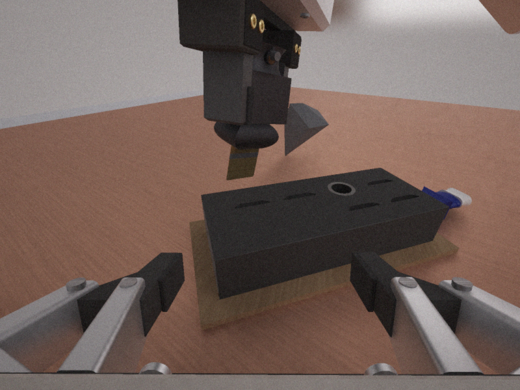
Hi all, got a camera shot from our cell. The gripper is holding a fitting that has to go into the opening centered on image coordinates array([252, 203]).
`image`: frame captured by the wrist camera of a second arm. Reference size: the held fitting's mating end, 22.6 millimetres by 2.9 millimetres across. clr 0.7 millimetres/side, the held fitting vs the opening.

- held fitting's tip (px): (239, 177)
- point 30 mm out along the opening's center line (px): (251, 160)
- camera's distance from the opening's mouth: 15.5 cm
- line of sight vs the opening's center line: 56°
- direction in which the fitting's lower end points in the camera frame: [-0.20, 0.87, 0.44]
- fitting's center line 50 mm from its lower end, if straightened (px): (235, 98)
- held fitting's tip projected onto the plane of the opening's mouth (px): (239, 192)
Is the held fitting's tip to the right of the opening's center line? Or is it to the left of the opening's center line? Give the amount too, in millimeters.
left, 8.1 mm
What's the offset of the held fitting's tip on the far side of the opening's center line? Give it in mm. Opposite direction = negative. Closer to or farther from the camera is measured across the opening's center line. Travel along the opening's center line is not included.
14.4
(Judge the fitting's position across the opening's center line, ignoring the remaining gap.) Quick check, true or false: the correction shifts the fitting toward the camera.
True
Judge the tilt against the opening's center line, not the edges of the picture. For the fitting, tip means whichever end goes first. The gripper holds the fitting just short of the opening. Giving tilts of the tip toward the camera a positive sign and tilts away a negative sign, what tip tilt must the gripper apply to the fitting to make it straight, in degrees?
-3°
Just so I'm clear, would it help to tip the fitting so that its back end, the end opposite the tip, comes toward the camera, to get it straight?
Yes
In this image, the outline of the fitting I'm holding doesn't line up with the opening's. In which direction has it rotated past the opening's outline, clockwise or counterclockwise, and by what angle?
Counterclockwise, 22°.
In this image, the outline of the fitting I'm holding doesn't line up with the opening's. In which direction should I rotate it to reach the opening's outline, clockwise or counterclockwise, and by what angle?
Clockwise, 22°.
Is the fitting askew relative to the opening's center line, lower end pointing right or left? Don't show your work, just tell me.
left
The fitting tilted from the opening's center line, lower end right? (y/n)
no
